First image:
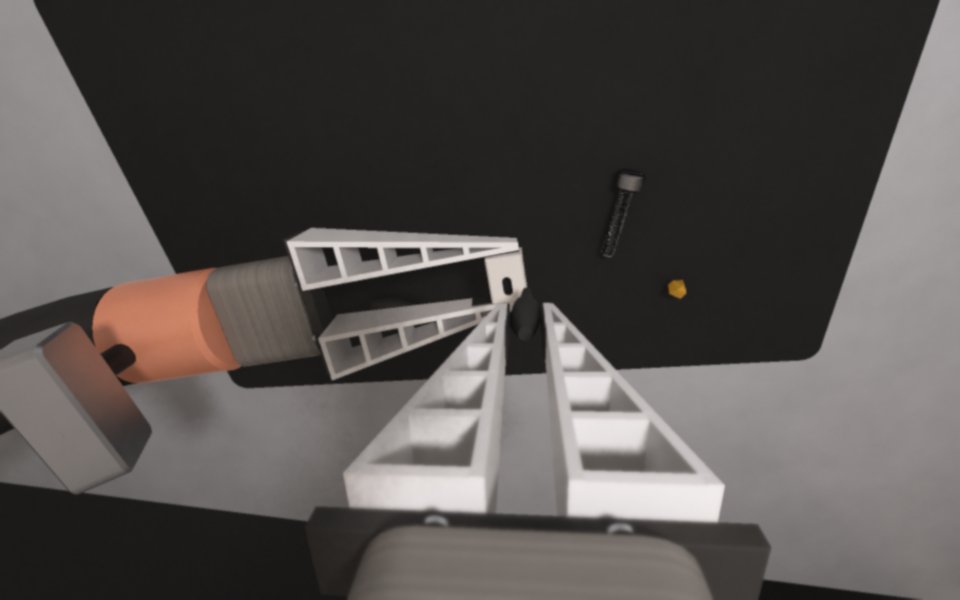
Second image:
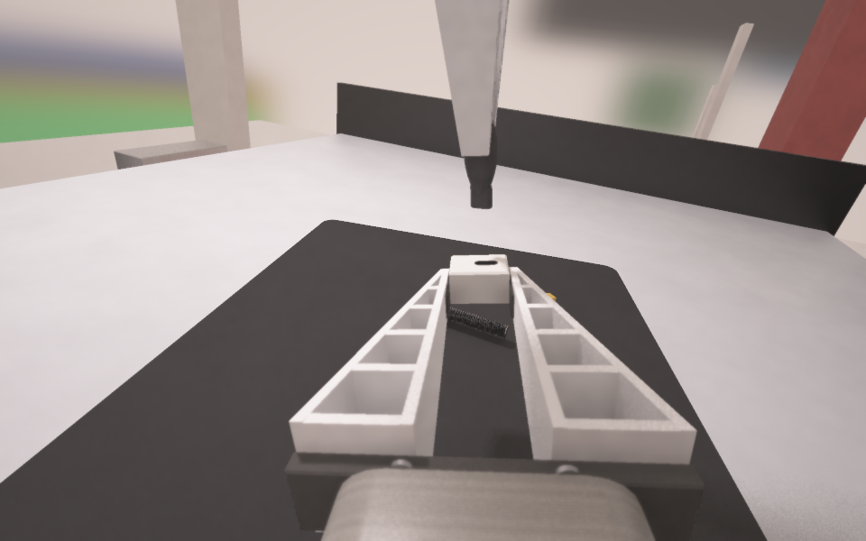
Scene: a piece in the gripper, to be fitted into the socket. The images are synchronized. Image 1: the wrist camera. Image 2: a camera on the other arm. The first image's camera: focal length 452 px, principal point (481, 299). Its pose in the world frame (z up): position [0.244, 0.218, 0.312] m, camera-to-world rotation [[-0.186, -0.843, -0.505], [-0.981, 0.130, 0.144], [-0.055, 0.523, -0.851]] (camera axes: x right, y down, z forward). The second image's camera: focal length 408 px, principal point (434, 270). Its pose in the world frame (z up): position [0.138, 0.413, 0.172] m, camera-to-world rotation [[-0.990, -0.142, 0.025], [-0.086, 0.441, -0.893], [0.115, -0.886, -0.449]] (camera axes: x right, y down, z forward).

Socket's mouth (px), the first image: (507, 286)
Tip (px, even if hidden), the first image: (525, 296)
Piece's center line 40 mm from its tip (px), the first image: (525, 329)
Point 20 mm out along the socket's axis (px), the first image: (506, 299)
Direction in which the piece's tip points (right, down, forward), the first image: [0.09, -0.36, 0.93]
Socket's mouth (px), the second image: (486, 262)
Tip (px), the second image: (481, 207)
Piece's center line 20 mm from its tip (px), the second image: (480, 163)
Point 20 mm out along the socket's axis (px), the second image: (485, 222)
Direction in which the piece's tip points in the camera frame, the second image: [0.07, 0.90, 0.44]
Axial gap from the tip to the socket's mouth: 23.9 mm
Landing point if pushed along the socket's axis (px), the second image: (482, 254)
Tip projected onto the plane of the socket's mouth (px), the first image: (525, 281)
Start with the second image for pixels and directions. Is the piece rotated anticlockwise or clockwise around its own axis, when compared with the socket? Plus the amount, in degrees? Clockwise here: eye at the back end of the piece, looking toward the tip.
Clockwise, 24°
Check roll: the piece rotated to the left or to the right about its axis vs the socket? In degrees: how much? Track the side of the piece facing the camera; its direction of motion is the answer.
Left, 24°
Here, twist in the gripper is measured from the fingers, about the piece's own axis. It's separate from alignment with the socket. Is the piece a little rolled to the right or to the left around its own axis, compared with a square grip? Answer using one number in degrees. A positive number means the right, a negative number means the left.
-17
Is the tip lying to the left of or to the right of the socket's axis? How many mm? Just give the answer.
Left, 1.8 mm
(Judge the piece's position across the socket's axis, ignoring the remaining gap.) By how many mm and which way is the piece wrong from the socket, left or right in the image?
1.8 mm left
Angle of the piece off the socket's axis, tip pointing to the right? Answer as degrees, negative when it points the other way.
0
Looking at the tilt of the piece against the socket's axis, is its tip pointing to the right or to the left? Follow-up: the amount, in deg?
0°
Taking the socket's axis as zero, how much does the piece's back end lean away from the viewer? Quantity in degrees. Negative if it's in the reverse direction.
0
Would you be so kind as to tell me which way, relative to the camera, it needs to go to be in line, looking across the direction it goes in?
Toward the camera
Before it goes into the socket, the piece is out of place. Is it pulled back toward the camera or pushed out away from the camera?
Pushed out
